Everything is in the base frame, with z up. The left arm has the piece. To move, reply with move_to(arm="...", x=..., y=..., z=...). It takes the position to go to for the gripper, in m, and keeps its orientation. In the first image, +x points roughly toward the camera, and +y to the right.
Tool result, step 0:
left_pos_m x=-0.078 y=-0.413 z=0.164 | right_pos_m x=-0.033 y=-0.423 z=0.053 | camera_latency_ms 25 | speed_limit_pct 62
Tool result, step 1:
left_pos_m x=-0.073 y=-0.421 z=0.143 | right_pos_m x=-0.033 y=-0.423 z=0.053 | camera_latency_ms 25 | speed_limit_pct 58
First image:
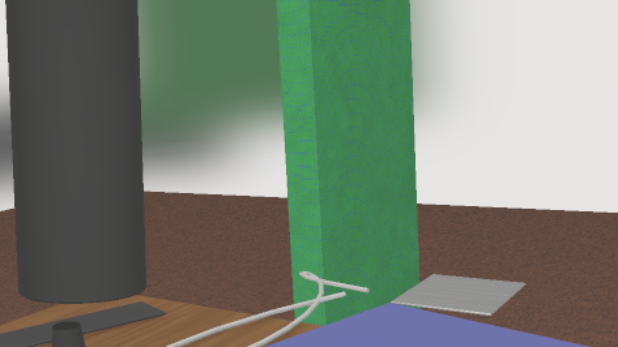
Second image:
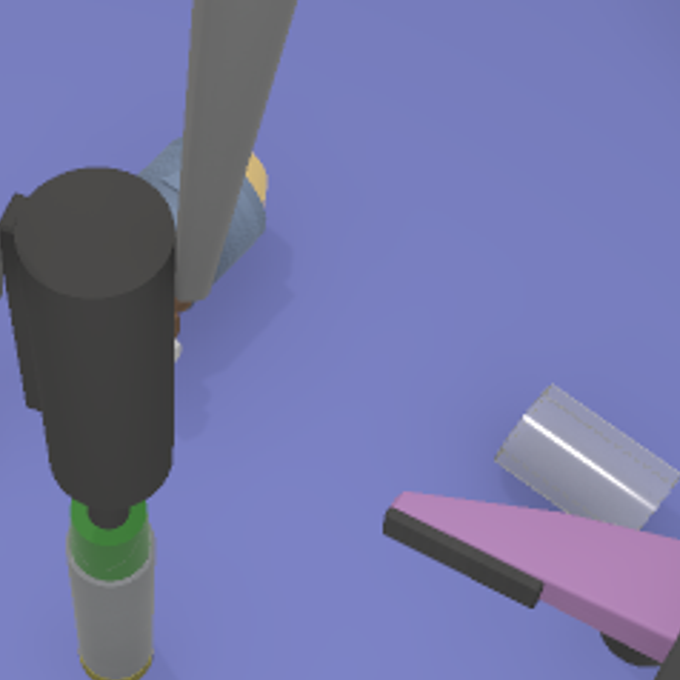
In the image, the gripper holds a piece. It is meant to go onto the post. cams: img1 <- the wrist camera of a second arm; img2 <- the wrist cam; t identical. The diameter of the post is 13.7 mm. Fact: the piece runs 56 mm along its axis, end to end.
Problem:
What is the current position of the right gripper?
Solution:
x=-0.033 y=-0.423 z=0.053
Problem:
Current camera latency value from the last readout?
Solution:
25 ms
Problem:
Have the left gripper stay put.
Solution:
move_to(arm="left", x=-0.073, y=-0.421, z=0.143)
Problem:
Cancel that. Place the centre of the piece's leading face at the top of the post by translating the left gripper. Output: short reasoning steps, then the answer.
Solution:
Now at x=-0.073 y=-0.421 z=0.143
Move by x=0.001 y=-0.003 z=-0.005
x: -0.073 + 0.001 = -0.072
y: -0.421 - 0.003 = -0.424
z: 0.143 - 0.005 = 0.138
Answer: move_to(arm="left", x=-0.072, y=-0.424, z=0.138)
